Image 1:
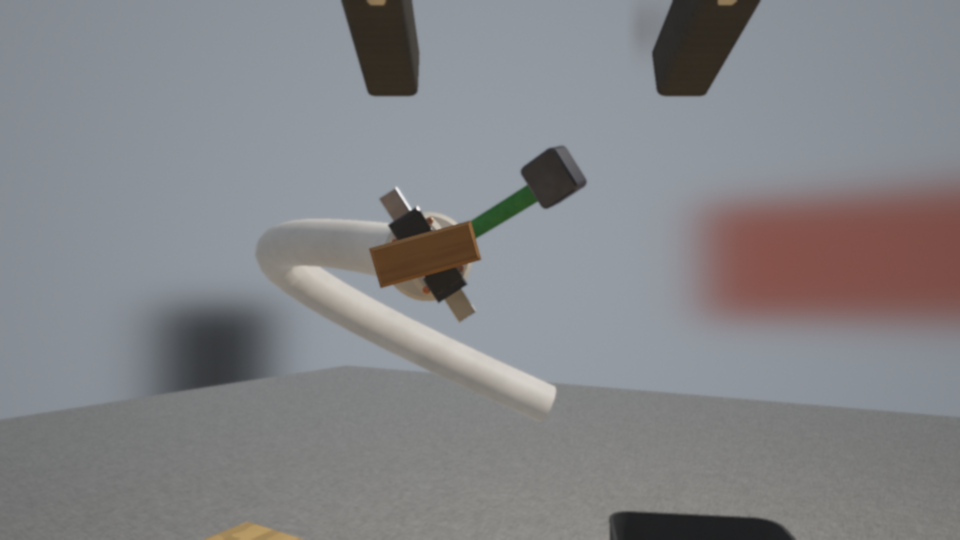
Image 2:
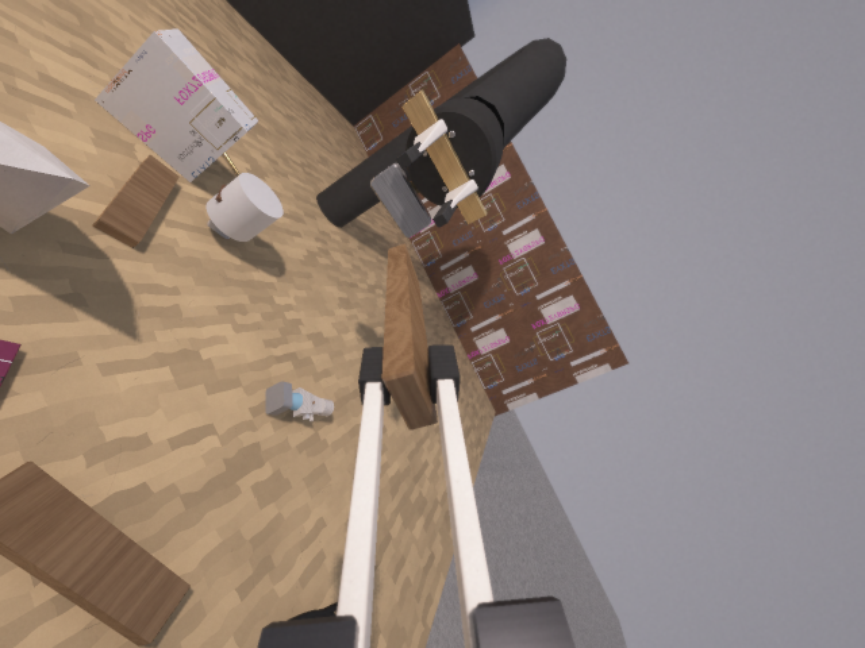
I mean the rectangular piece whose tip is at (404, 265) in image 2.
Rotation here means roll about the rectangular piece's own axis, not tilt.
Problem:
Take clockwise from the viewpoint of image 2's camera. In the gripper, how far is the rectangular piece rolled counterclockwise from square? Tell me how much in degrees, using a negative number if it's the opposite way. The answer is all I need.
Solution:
+17

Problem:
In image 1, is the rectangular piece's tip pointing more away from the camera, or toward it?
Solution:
toward

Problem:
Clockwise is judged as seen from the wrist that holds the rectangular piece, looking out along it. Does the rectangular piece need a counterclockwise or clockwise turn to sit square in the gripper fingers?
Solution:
clockwise
